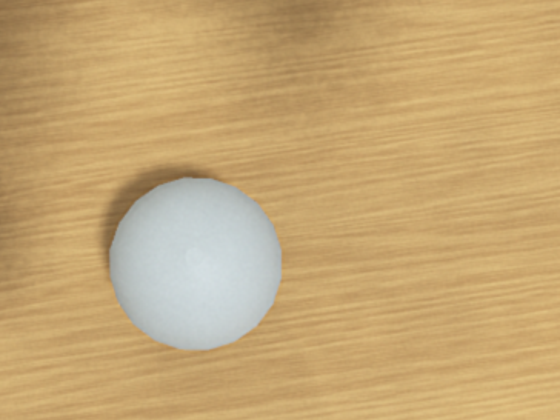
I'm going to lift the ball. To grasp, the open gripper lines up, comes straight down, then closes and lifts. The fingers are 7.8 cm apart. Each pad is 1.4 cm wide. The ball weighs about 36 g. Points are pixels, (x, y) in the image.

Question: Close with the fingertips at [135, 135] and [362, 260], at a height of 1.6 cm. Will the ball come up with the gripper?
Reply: No.
